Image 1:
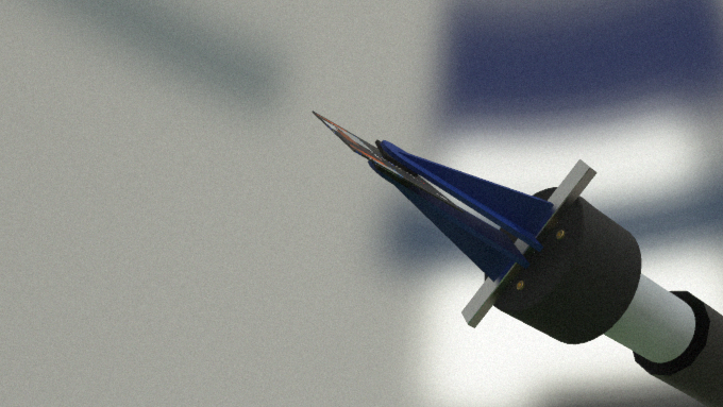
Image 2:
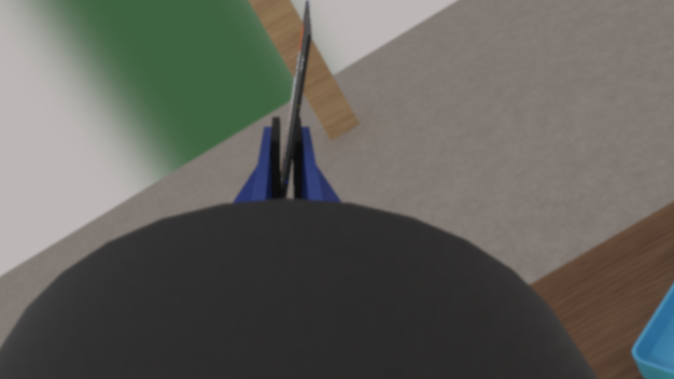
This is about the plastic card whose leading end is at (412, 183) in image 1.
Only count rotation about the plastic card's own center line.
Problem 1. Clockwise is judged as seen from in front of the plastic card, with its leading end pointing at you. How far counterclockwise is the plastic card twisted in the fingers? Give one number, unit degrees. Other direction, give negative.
1.5
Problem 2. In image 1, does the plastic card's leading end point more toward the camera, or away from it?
Toward
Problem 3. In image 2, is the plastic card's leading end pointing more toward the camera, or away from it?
Away
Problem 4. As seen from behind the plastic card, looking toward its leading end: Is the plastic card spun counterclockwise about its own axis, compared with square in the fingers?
No
